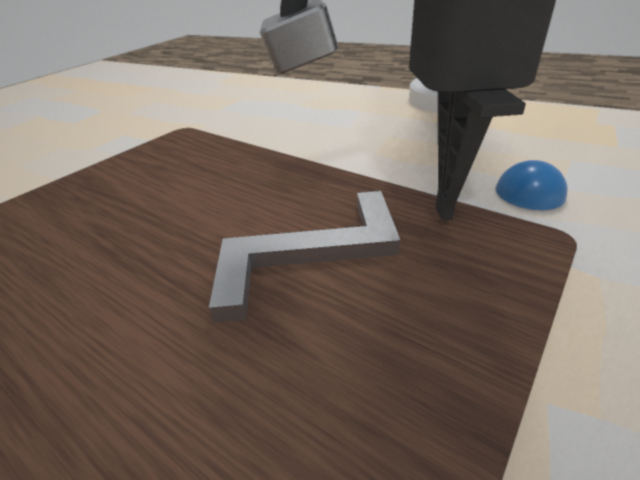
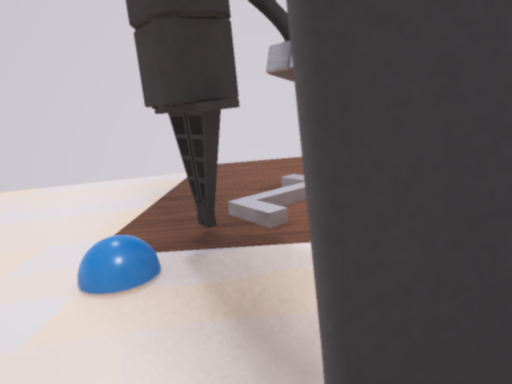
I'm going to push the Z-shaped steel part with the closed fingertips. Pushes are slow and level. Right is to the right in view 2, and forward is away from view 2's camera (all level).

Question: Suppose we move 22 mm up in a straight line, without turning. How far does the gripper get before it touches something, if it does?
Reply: All the way
